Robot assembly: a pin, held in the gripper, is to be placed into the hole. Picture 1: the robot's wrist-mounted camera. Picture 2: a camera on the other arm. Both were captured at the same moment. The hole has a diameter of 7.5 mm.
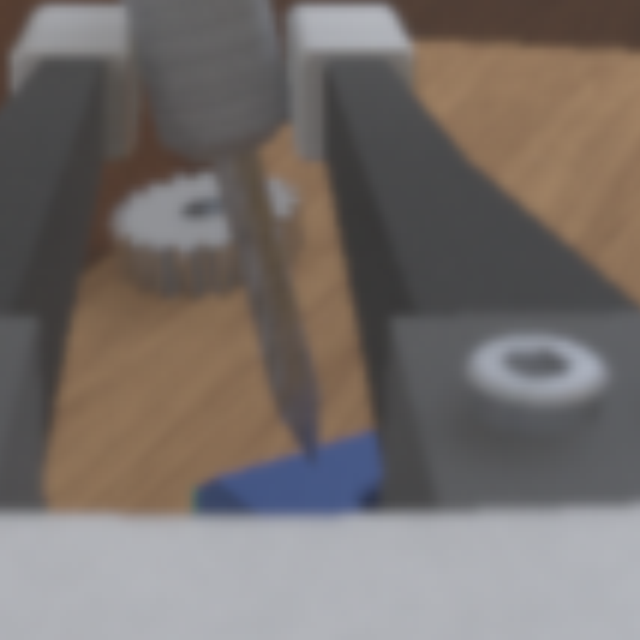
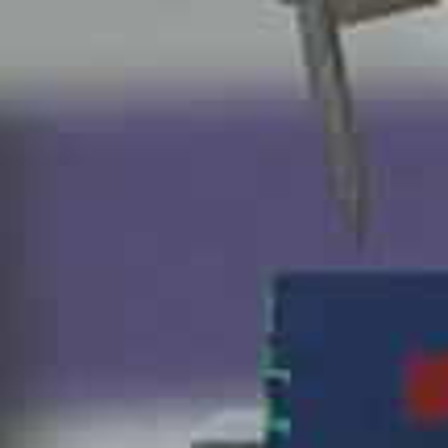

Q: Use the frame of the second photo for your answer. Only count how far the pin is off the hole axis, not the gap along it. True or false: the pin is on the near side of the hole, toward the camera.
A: True

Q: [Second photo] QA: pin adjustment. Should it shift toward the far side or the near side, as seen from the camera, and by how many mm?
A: Far side, 6.8 mm

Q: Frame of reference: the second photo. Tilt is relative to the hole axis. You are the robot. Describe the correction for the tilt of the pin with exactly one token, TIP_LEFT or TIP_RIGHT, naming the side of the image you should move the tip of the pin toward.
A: TIP_LEFT

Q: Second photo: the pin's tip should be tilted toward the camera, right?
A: yes

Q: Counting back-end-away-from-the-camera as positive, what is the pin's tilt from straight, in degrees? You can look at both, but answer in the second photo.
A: -10.6 degrees

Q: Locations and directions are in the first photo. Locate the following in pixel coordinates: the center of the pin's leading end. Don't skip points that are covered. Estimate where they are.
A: (313, 463)

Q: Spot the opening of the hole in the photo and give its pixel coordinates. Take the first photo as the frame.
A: (396, 500)

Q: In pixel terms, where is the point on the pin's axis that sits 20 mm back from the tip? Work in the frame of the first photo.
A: (266, 276)

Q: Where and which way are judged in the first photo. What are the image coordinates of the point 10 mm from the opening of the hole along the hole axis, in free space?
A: (402, 411)

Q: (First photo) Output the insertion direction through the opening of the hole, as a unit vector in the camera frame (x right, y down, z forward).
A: [0.01, 0.96, 0.28]

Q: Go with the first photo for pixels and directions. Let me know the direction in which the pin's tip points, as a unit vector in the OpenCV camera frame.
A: [0.25, 0.95, 0.21]

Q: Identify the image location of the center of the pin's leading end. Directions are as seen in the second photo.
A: (359, 247)

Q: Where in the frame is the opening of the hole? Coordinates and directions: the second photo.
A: (396, 288)

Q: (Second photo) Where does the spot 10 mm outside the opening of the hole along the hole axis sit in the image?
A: (396, 214)

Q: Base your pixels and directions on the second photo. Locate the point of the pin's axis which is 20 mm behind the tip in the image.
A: (330, 91)

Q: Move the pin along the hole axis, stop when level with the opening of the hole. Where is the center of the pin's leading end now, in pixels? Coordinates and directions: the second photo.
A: (359, 280)

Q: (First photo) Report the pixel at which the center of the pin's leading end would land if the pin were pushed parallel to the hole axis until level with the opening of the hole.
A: (312, 499)
